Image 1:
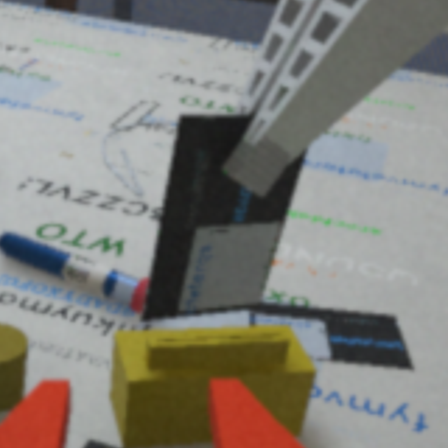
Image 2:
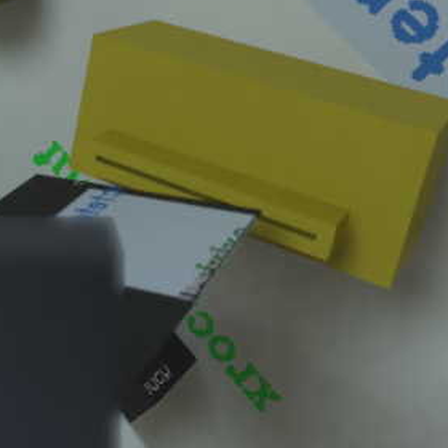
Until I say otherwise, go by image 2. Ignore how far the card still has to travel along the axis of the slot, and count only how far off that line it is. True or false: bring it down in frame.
True

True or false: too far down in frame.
False

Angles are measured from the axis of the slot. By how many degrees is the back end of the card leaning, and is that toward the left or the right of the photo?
2°, toward the right.

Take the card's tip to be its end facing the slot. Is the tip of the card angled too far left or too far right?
Too far left

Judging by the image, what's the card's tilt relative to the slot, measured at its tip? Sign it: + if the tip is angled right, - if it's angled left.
-2°

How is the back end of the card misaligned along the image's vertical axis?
Tilted down

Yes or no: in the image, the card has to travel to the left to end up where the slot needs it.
No

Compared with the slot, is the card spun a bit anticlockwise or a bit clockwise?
anticlockwise
